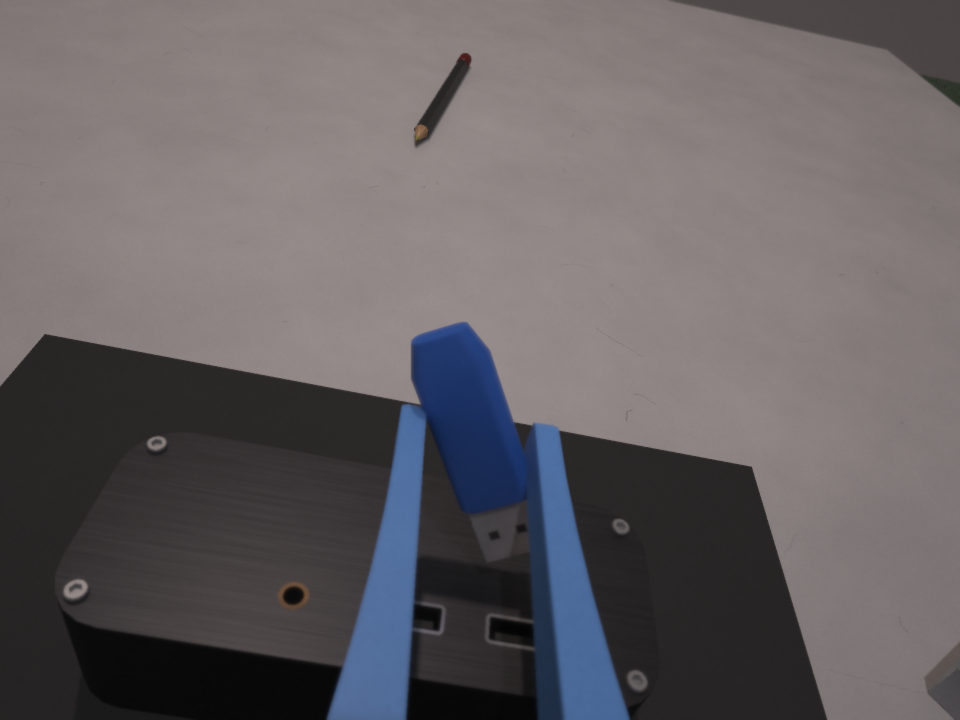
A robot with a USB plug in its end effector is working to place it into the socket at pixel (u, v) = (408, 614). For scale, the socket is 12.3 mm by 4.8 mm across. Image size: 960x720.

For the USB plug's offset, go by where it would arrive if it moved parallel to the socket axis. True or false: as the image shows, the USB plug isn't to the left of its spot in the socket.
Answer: True
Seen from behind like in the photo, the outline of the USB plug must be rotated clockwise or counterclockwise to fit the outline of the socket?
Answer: clockwise
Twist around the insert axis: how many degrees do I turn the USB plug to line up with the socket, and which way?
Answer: 4°, clockwise
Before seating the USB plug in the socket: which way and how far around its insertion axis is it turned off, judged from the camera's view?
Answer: counterclockwise 4°
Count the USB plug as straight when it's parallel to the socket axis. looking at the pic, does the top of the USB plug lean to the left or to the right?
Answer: left
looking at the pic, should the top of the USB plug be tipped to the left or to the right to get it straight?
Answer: right
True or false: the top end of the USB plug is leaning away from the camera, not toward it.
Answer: True
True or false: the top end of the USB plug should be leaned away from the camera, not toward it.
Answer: False
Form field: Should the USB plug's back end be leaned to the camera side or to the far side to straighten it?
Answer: The back end should be leaned 13° to the camera side.
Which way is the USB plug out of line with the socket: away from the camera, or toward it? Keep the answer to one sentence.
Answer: It is out of line away from the camera.
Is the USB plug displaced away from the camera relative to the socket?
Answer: Yes
